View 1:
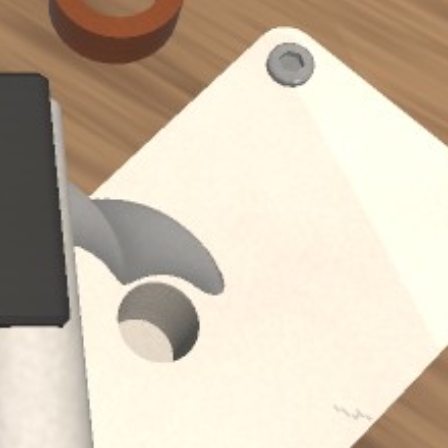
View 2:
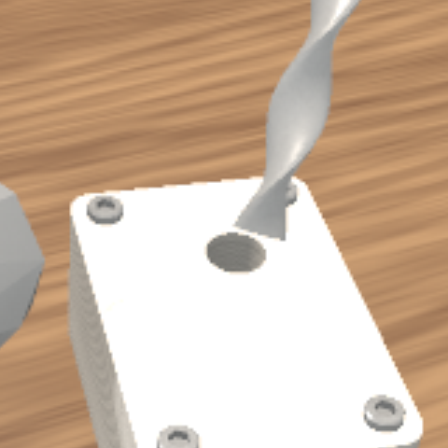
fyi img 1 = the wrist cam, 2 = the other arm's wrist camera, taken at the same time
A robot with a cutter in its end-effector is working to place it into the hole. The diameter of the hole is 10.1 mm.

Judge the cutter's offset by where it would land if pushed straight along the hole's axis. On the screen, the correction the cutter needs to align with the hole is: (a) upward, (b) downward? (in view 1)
(b) downward

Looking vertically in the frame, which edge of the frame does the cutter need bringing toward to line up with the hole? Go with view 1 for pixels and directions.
The bottom edge

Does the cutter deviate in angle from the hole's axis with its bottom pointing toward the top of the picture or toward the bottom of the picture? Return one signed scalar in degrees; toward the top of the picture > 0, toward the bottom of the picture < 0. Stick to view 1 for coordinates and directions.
1

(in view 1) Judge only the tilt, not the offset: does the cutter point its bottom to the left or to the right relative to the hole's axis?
right

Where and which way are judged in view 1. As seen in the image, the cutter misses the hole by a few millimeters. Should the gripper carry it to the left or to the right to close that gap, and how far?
To the left, 4.0 mm

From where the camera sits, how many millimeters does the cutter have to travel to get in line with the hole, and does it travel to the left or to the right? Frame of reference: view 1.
4.0 mm, to the left
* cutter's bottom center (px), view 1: (196, 265)
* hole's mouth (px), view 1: (158, 321)
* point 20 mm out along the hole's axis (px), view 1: (179, 288)
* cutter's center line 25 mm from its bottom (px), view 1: (87, 229)
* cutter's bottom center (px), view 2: (259, 233)
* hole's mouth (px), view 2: (235, 252)
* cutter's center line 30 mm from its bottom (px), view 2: (318, 48)
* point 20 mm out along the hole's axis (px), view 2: (248, 155)
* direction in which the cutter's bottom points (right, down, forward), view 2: [-0.30, 0.94, 0.14]
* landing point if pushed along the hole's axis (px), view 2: (253, 277)
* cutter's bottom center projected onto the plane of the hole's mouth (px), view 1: (185, 281)

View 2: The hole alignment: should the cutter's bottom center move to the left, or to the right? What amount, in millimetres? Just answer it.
left, 3.3 mm

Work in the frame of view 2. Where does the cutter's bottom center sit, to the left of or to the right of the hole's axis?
right
